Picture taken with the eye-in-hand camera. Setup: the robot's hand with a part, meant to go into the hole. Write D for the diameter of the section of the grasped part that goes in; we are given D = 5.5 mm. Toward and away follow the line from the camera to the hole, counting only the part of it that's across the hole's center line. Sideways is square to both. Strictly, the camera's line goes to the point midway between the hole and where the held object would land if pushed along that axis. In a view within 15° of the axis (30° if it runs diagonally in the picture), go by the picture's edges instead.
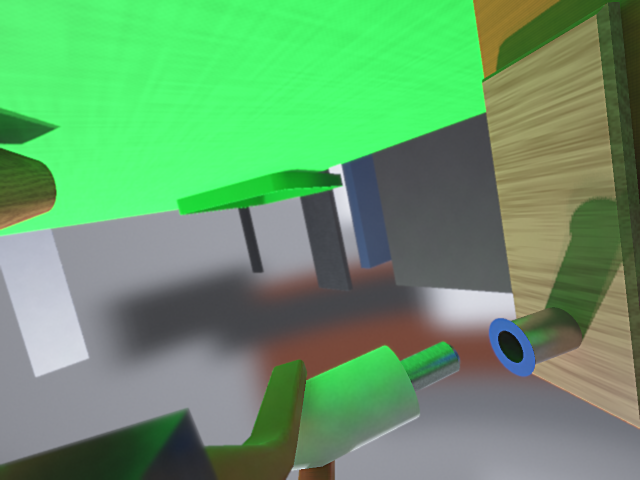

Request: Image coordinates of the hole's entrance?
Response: (510,346)

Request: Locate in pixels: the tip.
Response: (453,354)

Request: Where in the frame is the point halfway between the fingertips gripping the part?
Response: (305,403)

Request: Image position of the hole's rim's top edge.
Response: (502,330)

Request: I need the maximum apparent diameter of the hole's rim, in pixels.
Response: 36 px

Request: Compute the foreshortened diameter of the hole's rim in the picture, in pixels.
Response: 19 px

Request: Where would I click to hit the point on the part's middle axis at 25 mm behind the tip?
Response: (324,416)

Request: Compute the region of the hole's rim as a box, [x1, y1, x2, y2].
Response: [498, 330, 523, 362]

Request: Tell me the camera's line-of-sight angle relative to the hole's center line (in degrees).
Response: 55 deg

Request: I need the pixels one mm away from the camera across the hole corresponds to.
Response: 3.3

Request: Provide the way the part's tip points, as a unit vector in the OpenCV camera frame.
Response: [0.92, -0.33, 0.22]

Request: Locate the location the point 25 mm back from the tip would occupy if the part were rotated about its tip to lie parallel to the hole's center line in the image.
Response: (319,400)

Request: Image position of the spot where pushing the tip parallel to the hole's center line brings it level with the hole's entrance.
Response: (506,336)

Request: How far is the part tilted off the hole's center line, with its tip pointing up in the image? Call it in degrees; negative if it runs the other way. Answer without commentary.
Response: 5

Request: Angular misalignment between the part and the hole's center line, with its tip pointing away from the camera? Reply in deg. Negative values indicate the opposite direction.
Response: -4

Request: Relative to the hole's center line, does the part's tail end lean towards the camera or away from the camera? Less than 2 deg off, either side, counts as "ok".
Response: away

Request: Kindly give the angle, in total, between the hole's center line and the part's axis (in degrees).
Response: 7 deg
